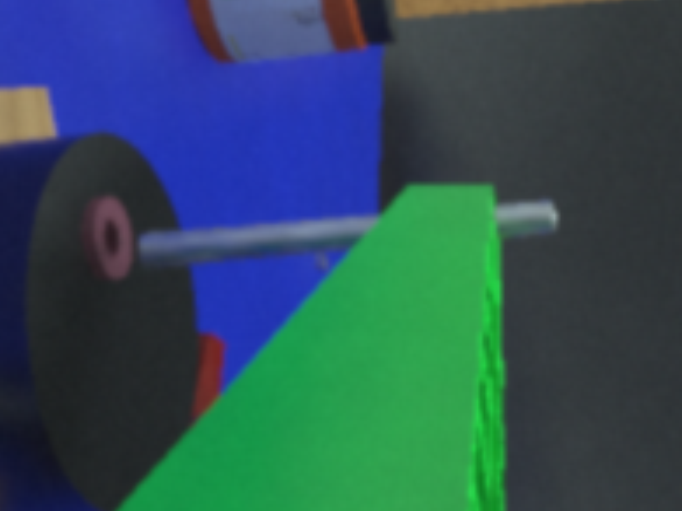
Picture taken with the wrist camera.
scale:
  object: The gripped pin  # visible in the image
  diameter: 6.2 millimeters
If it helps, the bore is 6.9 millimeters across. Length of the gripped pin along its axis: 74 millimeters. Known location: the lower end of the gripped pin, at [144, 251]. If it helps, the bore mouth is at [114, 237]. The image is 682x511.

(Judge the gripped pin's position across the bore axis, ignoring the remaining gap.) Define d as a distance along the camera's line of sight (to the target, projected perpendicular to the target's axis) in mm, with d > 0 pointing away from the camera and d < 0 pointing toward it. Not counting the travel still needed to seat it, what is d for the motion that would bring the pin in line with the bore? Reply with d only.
4
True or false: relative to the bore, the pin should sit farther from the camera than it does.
True
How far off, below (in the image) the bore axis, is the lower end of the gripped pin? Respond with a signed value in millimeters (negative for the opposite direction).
3
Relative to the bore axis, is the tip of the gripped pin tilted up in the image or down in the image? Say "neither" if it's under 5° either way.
neither
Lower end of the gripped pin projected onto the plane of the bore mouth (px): [106, 255]
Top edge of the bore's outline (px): [111, 218]
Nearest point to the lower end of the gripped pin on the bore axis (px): [150, 233]
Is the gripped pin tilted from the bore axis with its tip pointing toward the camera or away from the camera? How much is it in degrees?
Toward, 2°
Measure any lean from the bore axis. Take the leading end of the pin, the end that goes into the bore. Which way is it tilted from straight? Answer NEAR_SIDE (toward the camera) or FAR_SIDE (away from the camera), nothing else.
NEAR_SIDE
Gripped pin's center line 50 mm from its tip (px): [428, 227]
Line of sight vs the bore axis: 67°
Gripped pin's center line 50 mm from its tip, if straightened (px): [427, 215]
